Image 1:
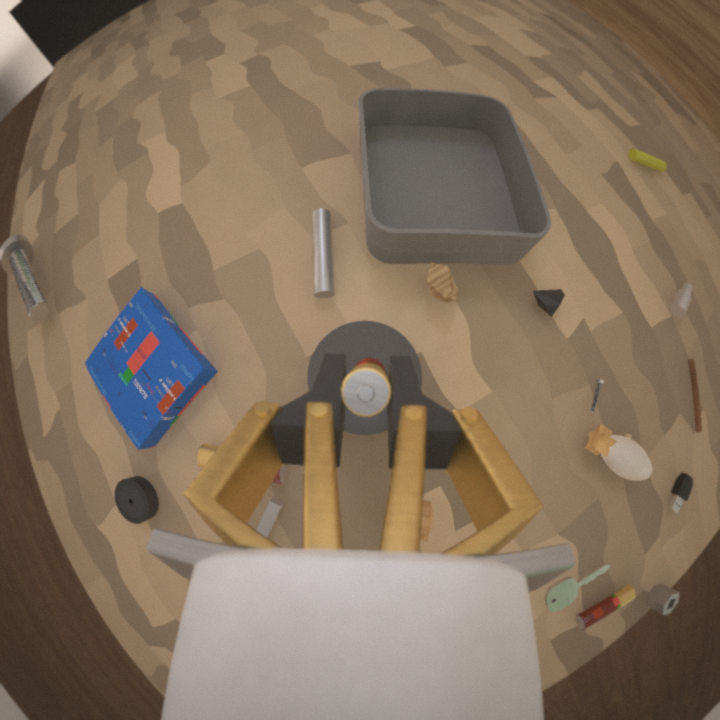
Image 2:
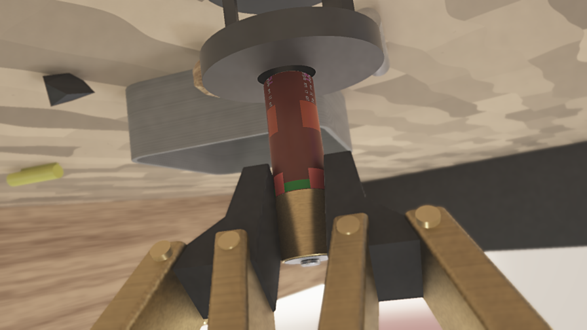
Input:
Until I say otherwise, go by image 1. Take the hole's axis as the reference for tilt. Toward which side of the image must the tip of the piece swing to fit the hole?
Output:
Left

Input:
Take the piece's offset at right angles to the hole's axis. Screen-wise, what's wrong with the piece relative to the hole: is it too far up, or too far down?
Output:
It's too far up on the screen.

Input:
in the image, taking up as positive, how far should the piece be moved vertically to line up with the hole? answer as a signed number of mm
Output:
-2.0 mm

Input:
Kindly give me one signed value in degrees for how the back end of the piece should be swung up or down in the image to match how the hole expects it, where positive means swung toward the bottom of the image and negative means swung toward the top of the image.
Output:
-12°
